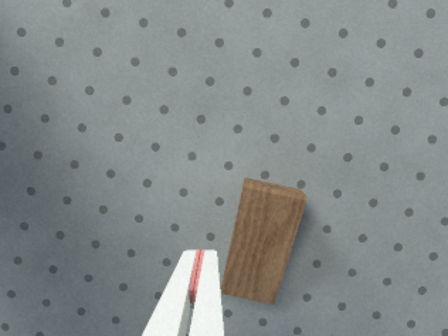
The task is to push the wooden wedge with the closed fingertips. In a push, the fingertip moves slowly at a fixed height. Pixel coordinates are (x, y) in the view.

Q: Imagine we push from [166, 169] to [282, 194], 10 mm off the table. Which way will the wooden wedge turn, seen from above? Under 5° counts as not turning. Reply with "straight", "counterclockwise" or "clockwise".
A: clockwise
